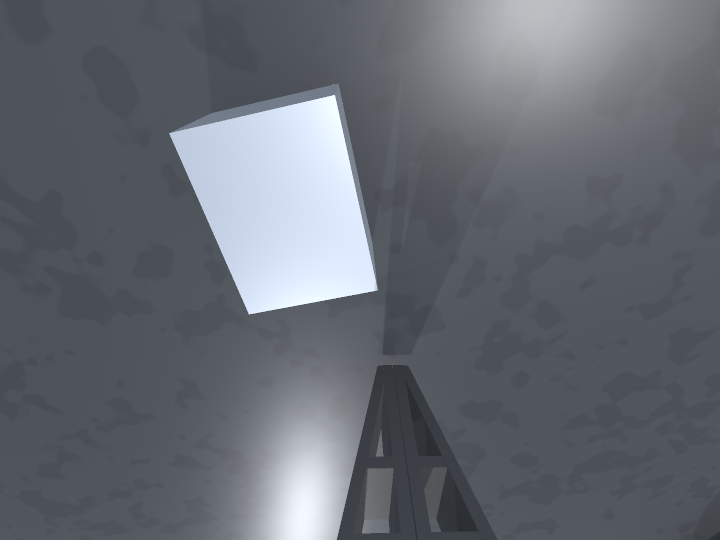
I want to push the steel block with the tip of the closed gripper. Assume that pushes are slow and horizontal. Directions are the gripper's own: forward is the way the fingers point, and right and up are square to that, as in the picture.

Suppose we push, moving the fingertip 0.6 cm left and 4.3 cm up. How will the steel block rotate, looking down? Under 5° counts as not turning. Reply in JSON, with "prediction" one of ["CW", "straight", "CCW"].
{"prediction": "CCW"}

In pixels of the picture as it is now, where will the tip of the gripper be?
(370, 226)

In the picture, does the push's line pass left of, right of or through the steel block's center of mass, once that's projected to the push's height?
Right of it

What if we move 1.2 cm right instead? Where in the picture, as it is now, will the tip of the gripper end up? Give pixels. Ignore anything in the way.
(439, 390)

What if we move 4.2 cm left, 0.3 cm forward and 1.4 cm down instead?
(227, 421)
